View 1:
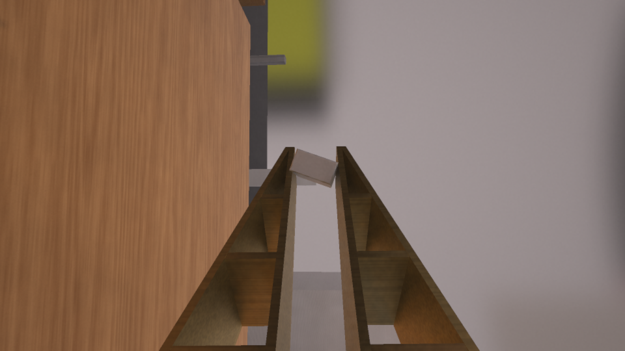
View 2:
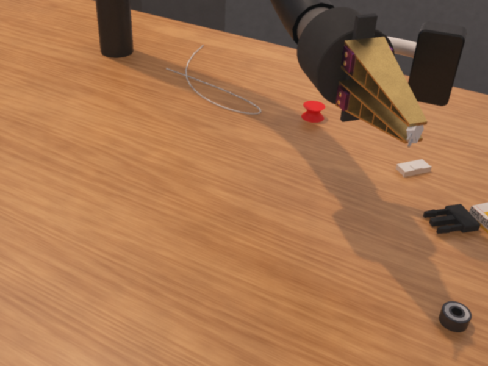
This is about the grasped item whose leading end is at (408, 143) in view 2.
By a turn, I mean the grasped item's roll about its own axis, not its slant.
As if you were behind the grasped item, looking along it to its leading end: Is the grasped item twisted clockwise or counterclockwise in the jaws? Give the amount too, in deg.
clockwise, 20°
